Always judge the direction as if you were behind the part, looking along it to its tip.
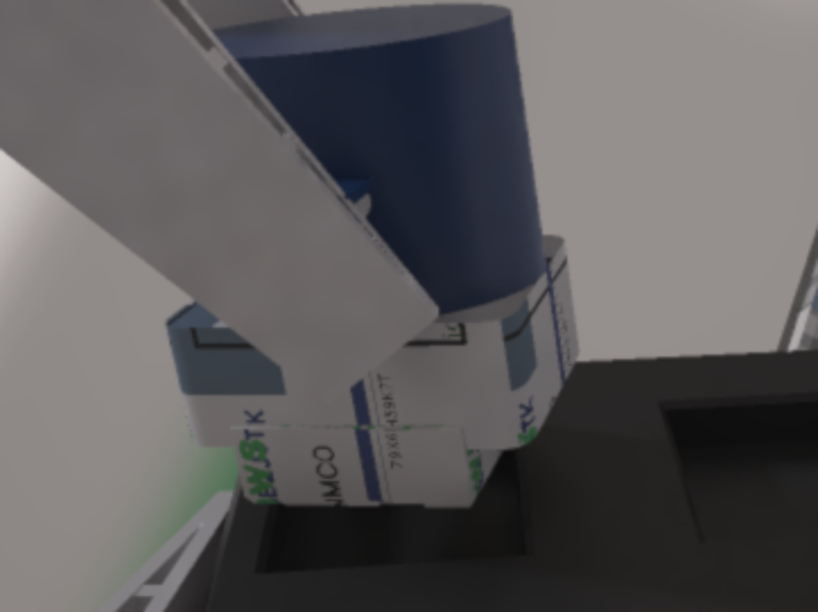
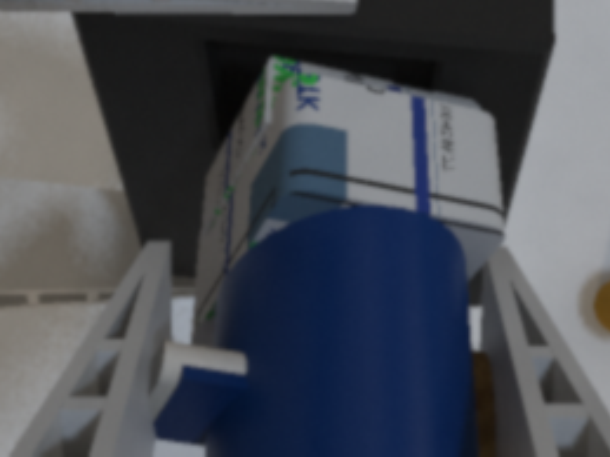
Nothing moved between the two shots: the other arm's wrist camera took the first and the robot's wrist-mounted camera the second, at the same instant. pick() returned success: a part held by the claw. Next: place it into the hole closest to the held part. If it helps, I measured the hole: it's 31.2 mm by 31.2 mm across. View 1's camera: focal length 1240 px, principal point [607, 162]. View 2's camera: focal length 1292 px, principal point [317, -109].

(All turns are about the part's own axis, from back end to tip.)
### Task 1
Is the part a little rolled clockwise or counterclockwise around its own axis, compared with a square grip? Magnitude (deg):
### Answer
clockwise, 19 degrees
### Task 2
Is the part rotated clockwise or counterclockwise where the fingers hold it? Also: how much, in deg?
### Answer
clockwise, 19 degrees
